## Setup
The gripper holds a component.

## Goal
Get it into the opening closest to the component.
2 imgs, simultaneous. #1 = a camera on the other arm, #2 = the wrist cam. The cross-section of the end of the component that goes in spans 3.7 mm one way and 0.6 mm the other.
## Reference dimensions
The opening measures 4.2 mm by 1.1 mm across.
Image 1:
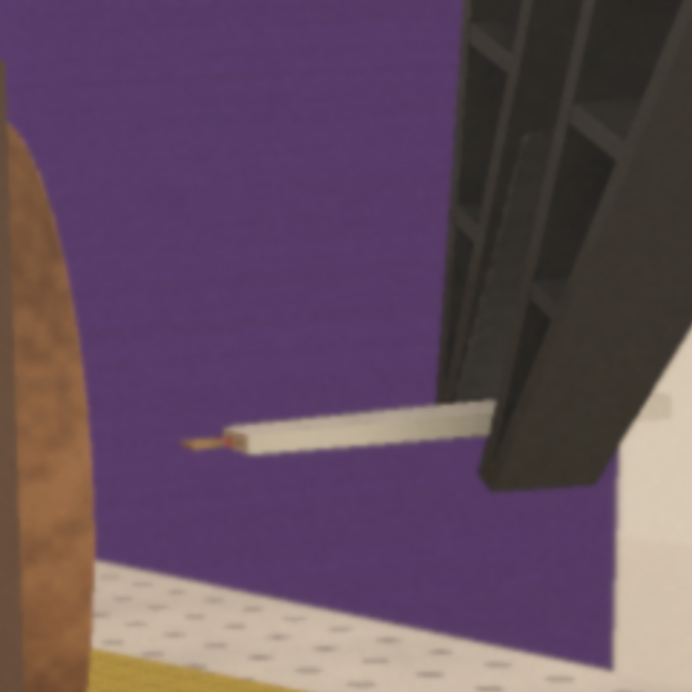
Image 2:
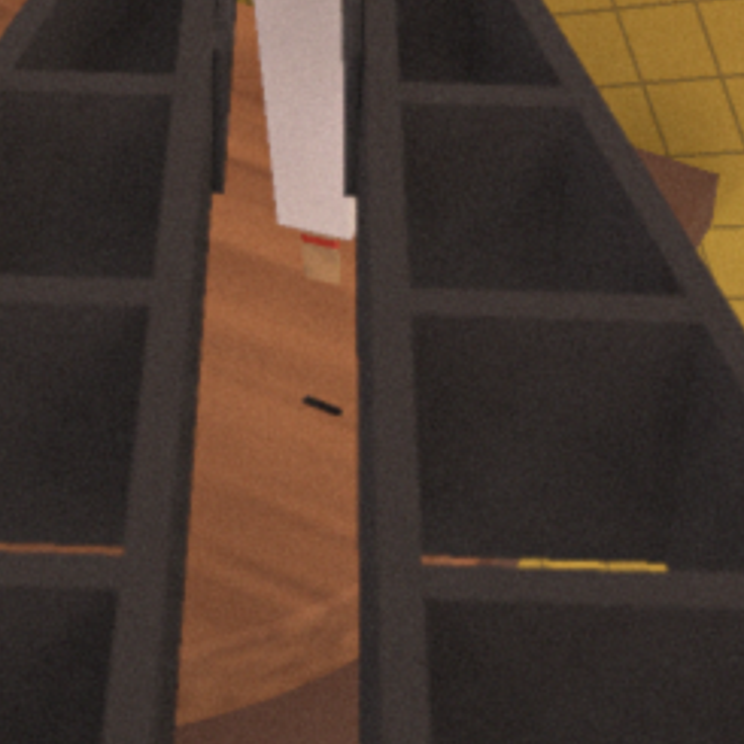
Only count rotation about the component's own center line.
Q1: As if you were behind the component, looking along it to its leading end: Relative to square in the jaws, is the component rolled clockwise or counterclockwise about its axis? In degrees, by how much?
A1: Clockwise, 23 degrees

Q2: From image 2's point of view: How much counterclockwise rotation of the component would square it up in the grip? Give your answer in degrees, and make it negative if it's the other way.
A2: 23

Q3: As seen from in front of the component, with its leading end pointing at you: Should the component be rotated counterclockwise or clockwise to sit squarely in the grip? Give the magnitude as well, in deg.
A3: Clockwise, 23 degrees
